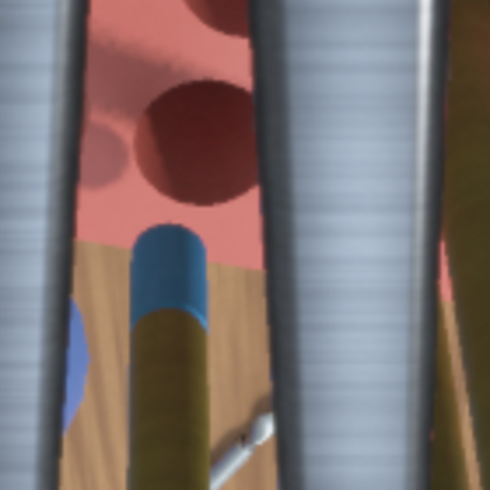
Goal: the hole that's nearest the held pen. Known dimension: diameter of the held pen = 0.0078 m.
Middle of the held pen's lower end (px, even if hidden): (168, 249)
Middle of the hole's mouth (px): (205, 144)
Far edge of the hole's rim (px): (207, 206)
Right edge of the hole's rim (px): (276, 140)
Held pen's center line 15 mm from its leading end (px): (168, 346)
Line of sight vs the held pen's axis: 36 degrees
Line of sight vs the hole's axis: 36 degrees
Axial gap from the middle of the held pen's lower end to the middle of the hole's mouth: 11 mm
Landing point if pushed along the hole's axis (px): (166, 181)
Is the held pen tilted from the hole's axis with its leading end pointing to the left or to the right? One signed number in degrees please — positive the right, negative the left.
1
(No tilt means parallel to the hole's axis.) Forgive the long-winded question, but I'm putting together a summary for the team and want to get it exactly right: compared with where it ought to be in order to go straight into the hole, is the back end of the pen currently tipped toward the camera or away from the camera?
Toward
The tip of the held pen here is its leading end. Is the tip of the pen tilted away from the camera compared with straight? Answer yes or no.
yes
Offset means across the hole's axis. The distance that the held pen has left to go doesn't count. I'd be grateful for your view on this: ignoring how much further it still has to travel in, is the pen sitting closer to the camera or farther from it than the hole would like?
farther
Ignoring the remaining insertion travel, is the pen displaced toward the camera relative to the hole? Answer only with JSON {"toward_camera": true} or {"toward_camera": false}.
{"toward_camera": false}
